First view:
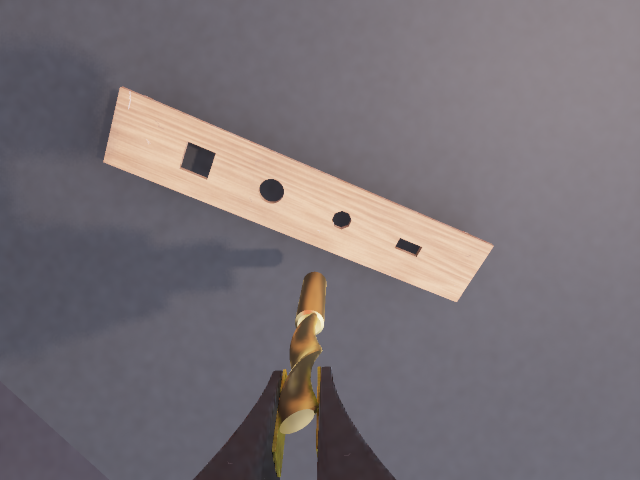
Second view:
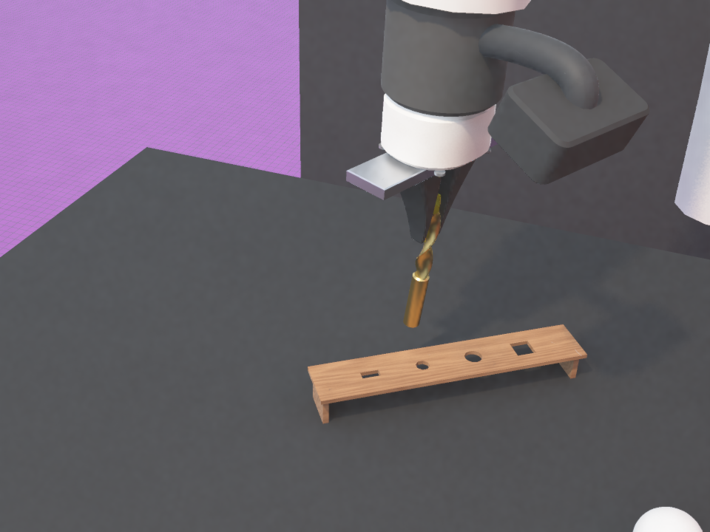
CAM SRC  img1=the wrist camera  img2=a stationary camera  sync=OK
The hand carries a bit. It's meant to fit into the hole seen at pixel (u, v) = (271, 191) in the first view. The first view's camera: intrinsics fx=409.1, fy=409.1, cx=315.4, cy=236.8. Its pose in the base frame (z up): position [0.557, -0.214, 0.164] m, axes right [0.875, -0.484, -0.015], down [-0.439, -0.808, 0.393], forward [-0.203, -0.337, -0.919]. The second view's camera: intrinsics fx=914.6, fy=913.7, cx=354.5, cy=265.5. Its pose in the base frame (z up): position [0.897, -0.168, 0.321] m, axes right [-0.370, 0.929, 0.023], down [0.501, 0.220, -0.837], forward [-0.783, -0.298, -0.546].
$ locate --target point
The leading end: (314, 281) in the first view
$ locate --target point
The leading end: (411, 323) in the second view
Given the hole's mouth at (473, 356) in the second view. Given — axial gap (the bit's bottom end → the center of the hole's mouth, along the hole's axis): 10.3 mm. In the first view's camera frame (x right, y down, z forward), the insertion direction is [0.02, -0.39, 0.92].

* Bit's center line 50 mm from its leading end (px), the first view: (305, 356)
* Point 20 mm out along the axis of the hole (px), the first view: (264, 209)
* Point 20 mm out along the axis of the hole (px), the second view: (477, 326)
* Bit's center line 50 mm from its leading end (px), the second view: (426, 248)
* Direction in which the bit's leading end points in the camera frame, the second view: [-0.12, 0.79, 0.60]
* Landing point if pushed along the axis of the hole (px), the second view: (410, 338)
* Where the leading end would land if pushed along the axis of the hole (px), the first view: (315, 269)
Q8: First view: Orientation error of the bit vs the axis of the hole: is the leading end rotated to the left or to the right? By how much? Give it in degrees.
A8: Right, 3°
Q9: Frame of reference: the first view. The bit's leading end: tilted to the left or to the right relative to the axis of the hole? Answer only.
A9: Right
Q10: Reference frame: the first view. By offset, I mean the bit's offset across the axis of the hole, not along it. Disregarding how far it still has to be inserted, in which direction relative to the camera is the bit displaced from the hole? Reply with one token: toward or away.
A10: away
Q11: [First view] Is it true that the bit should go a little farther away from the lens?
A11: No
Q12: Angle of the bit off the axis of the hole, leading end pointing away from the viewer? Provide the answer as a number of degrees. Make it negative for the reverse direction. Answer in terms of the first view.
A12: 6
